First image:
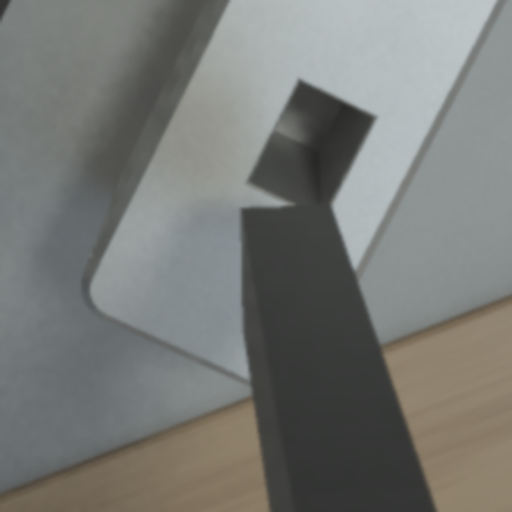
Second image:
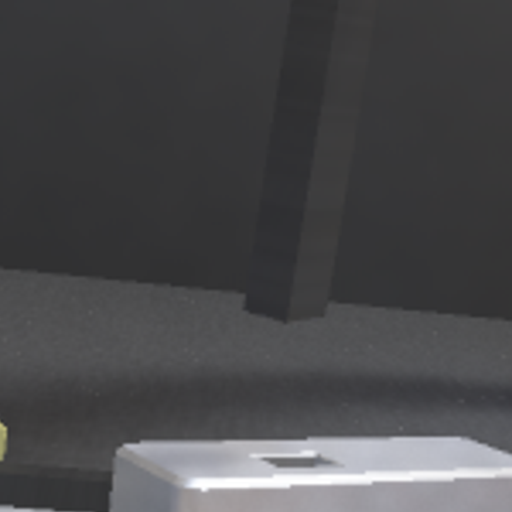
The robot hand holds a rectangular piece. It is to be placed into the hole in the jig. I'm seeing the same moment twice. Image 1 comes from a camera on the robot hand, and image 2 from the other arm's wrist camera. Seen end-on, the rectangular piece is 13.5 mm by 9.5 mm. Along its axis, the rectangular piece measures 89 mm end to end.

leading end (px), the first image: [286, 265]
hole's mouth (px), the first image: [311, 150]
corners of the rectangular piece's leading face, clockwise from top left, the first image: [239, 206], [331, 202], [331, 323], [242, 327]
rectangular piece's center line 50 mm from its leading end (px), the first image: [337, 481]
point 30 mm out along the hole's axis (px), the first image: [314, 218]
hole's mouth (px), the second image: [298, 460]
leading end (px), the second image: [284, 315]
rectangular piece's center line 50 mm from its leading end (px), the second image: [327, 43]
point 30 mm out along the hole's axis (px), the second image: [315, 303]
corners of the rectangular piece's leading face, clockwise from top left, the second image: [242, 312], [282, 306], [325, 318], [286, 324]
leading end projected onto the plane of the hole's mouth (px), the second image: [268, 460]
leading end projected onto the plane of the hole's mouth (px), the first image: [286, 197]

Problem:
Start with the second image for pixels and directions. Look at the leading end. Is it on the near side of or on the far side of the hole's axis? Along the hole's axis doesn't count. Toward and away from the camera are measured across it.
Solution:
near side

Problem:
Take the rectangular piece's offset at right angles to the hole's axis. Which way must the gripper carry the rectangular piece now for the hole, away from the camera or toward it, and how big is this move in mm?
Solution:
Away from the camera, 3 mm.

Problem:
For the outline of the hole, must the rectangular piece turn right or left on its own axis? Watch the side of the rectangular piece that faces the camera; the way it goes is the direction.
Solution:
left

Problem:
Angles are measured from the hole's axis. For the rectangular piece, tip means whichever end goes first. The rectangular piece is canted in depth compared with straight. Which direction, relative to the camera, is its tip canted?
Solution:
Away from the camera

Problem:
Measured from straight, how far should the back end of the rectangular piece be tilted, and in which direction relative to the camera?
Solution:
4.4°, away from the camera

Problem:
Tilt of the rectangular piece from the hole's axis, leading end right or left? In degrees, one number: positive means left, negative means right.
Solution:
2.8

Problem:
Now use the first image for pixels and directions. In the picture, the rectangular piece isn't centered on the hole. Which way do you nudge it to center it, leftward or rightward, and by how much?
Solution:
Rightward, 3 mm
